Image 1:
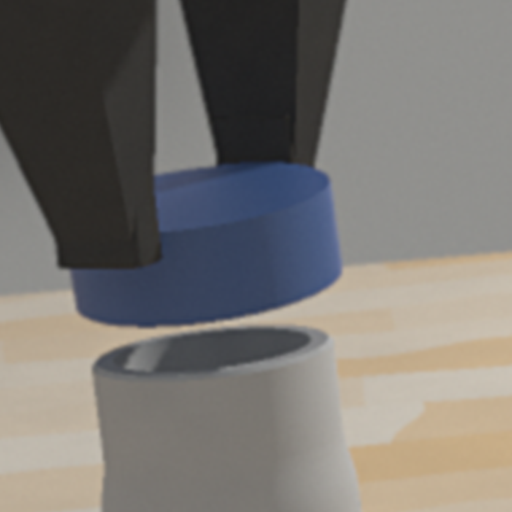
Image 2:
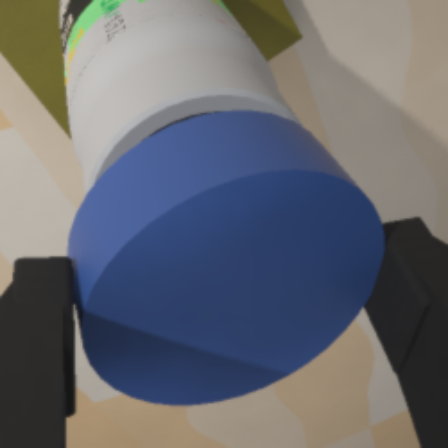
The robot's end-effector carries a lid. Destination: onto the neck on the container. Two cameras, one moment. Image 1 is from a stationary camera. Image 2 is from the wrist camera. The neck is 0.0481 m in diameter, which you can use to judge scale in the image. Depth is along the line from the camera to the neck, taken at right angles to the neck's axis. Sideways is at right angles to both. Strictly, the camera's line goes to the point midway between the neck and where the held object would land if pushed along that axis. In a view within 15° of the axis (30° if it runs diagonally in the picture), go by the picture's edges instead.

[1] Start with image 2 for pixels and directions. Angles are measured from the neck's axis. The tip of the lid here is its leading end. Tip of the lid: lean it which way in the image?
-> Right
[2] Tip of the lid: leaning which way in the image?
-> Left
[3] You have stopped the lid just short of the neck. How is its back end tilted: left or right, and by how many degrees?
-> Right, 5°
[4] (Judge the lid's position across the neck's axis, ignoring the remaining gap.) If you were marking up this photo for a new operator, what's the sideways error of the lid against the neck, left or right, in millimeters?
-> Left, 1.8 mm
